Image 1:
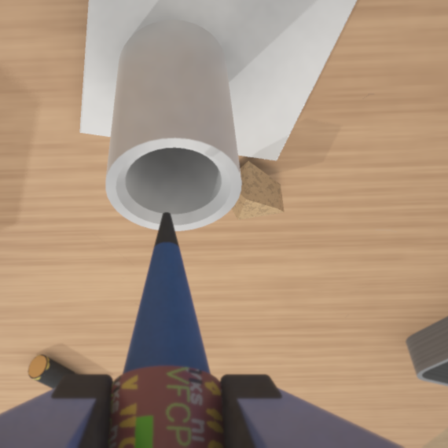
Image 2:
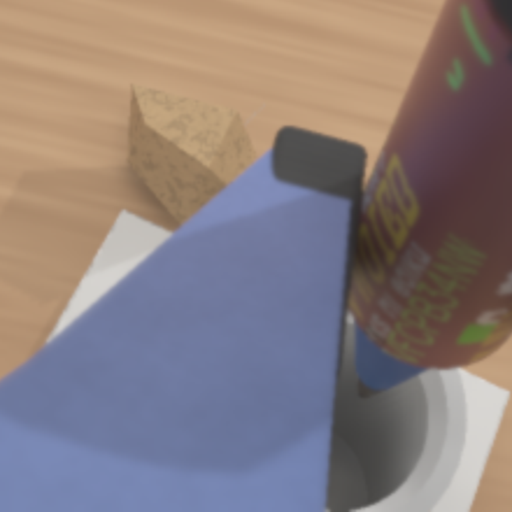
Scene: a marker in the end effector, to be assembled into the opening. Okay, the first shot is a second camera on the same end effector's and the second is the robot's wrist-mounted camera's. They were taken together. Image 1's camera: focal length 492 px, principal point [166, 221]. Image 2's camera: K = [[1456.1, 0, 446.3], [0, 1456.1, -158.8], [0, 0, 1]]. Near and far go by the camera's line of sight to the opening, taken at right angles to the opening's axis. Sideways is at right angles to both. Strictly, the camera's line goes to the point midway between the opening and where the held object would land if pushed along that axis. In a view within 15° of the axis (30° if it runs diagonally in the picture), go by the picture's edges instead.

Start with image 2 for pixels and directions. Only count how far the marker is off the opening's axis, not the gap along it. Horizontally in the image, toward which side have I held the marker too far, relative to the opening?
The right.
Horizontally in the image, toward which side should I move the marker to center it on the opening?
The left.
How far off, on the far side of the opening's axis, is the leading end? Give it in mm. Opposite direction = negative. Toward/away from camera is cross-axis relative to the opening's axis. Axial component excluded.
+0.8
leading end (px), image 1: [166, 214]
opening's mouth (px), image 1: [173, 189]
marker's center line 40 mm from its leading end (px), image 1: [166, 408]
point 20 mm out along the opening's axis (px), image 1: [174, 266]
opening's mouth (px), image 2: [341, 408]
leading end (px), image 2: [365, 390]
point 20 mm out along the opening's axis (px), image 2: [373, 352]
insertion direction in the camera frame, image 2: [-0.22, 0.59, 0.77]
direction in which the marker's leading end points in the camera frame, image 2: [-0.22, 0.59, 0.78]
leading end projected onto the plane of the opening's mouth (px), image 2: [354, 408]
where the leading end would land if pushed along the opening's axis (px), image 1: [166, 190]
